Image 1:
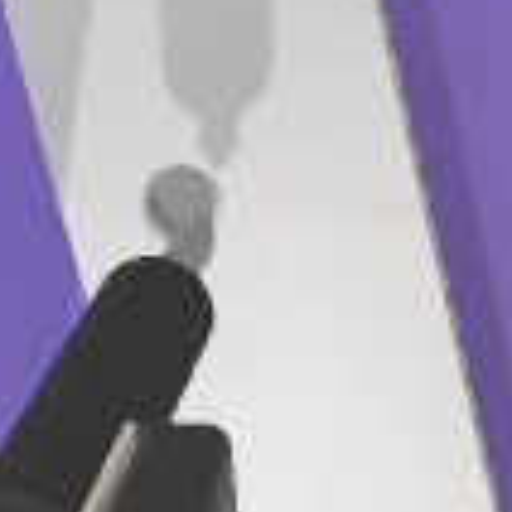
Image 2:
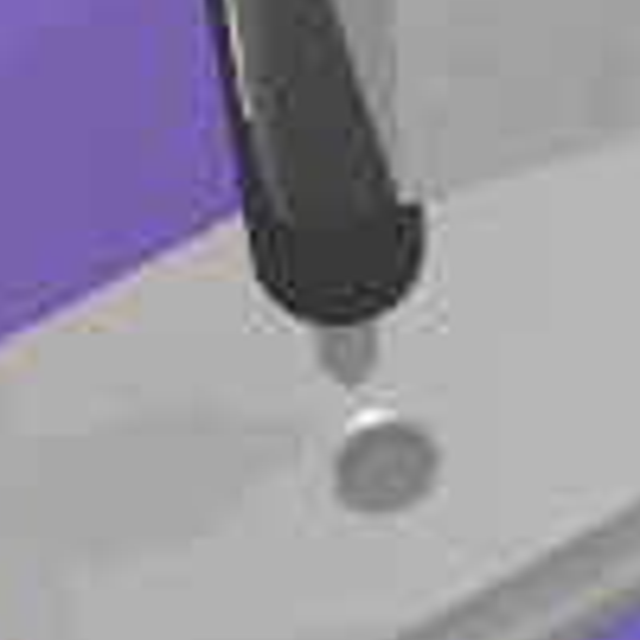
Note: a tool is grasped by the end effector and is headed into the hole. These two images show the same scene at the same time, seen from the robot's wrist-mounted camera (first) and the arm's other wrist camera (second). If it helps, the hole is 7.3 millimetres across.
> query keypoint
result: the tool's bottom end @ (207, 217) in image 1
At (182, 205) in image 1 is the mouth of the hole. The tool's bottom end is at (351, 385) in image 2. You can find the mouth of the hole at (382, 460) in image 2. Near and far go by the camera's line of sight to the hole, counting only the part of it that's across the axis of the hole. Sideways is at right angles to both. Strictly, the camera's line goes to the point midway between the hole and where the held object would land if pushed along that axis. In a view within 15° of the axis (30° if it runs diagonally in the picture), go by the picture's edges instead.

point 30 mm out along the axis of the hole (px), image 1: (145, 283)
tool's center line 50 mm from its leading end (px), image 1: (87, 438)
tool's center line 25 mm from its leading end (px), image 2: (337, 245)
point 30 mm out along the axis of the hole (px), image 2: (308, 279)
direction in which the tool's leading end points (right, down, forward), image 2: [0.00, 0.47, 0.88]
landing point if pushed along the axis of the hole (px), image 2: (366, 422)
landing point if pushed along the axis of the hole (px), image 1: (213, 201)
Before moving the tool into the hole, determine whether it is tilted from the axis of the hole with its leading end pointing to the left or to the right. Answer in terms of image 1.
right
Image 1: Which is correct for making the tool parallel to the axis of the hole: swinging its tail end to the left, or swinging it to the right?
right
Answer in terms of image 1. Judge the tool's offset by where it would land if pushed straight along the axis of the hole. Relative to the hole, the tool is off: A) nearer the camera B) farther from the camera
A
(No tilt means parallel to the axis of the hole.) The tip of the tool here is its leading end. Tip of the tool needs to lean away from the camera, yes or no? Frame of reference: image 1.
Yes
